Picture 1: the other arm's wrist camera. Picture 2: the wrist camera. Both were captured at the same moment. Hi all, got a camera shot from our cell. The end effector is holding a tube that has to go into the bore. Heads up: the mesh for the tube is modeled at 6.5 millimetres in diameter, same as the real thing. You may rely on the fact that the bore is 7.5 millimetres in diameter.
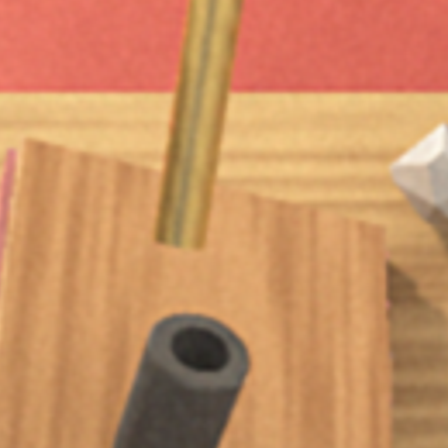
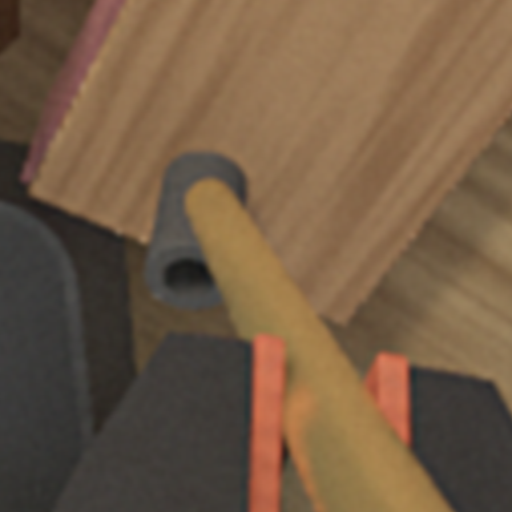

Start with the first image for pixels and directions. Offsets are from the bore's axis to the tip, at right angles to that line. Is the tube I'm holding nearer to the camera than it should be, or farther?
It's farther than it should be.

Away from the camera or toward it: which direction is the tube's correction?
Toward the camera.

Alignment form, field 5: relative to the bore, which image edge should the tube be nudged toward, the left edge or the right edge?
Right edge

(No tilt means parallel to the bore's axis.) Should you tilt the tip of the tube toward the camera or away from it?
away

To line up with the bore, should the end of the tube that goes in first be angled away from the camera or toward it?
away

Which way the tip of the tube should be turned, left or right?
It should be turned to the left.
